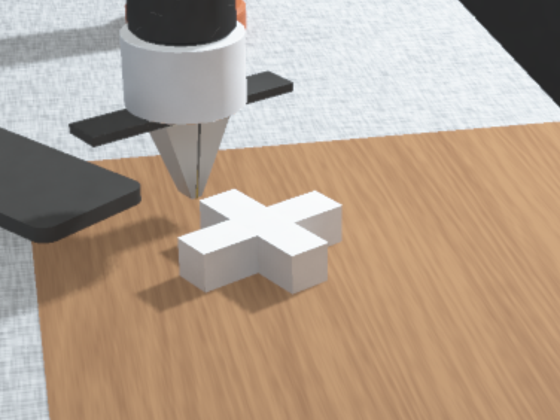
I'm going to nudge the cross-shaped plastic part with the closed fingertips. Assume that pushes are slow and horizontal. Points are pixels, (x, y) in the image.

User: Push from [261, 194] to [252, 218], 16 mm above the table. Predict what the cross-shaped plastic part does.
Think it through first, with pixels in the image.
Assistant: In the image, it goes mostly down.
The center of mass is at [262, 239]. Projected to the push's height, it's at [262, 231].
The push's line passes left of the center of mass.
Pushing down, left of the center of mass, turns it counterclockwise.
Answer: It slides, and turns counterclockwise by about 10° (seen from above).
